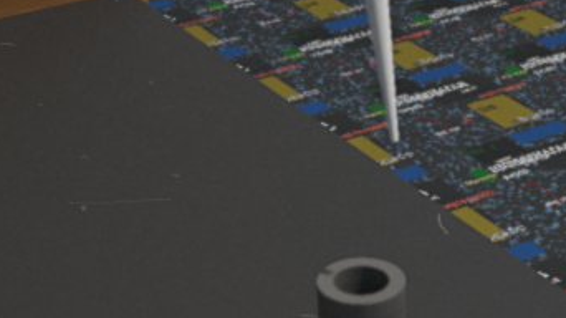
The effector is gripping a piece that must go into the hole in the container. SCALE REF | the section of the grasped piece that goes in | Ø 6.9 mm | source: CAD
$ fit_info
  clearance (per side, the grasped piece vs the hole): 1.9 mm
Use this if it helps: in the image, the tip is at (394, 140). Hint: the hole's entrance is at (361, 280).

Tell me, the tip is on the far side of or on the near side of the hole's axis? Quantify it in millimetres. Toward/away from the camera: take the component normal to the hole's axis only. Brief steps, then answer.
Tip at (394, 140), hole at (361, 280)
Gap along the axis ≈ 28.2 mm
Pushed straight in, it lands at (394, 275)
Its miss has a component of 4.4 px to the far side
Scale that way ≈ 2.77 px/mm
Offset = 4.4 / 2.77 = 1.6 mm
=> far side, 1.6 mm
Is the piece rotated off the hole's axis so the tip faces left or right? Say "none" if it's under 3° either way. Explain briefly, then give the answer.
Tip at (394, 140)
20 mm back along its center line: (380, 33)
If it were straight, that would be at (394, 39)
The difference has a component of 13.6 px left
At about 5.57 px/mm, that's 13.6 / 5.57 = 2.4 mm
Its top leans asin(2.4 / 20) = 7° that way, so its tip points right
=> right
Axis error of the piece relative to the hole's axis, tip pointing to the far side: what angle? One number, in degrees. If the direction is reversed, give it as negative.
-12
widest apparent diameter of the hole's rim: 56 px
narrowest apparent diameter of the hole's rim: 29 px
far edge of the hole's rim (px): (361, 265)
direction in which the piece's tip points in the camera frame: [0.12, 0.98, 0.14]
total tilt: 14°
